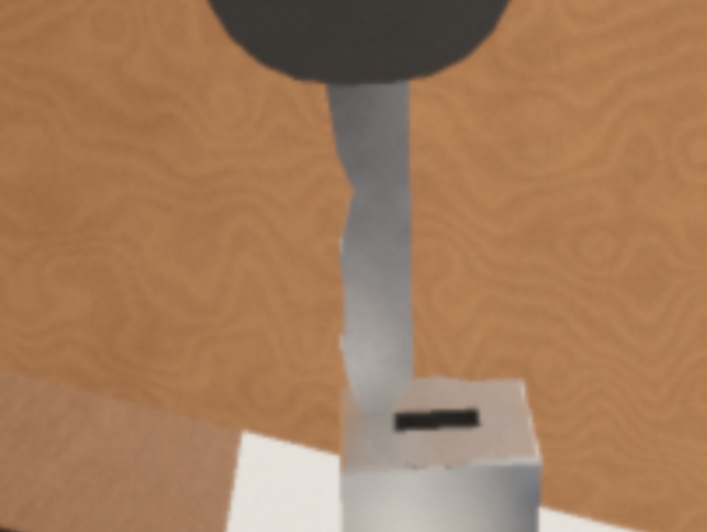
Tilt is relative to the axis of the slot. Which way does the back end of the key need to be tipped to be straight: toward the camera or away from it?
The back end needs to be tipped toward the camera.
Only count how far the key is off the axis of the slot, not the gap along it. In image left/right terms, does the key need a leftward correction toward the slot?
No
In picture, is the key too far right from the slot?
No
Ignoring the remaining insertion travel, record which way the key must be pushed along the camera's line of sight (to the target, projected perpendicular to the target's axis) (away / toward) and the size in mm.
Toward, 2 mm
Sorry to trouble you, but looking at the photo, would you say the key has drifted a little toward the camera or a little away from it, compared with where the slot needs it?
away
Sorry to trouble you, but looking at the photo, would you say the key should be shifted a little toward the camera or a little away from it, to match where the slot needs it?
toward
